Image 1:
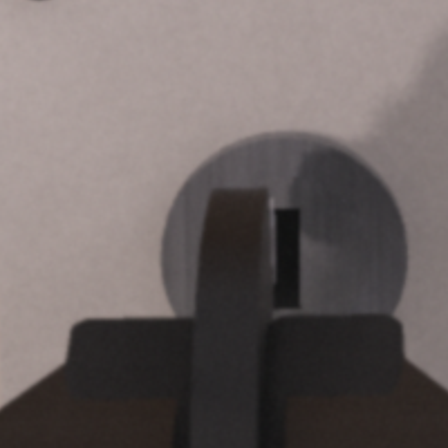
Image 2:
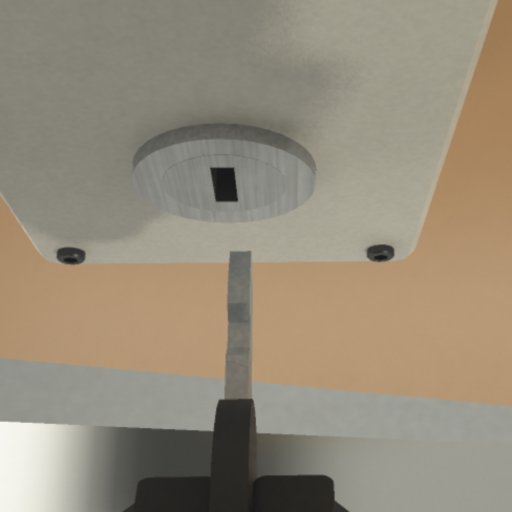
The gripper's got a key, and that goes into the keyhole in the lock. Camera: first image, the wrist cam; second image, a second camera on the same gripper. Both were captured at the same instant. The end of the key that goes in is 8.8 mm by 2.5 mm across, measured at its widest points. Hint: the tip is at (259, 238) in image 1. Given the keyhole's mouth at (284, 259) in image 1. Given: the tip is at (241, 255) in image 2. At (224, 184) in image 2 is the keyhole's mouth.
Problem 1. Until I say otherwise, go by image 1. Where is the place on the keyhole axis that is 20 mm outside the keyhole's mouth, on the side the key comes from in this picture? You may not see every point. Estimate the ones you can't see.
(277, 357)
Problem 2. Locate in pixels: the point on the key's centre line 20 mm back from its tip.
(247, 340)
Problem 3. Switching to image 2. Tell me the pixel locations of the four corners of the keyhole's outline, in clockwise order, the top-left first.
(209, 166), (234, 166), (238, 201), (215, 201)
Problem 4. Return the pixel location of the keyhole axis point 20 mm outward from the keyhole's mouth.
(220, 348)
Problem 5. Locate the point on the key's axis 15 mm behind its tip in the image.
(239, 378)
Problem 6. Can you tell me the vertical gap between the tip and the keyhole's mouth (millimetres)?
7
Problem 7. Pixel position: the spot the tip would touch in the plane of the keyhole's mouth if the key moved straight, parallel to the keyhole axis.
(242, 201)
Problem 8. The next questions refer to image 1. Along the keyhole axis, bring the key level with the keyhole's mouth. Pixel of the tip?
(262, 209)
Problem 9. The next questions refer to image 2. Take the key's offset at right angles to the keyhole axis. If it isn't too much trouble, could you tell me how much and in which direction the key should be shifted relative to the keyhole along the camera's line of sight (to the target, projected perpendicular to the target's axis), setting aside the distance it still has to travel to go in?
4 mm toward the camera
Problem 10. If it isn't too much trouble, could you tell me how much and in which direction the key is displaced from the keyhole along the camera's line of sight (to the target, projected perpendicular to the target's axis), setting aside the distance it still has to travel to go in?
4 mm away from the camera
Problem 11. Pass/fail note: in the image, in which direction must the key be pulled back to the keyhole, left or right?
Left
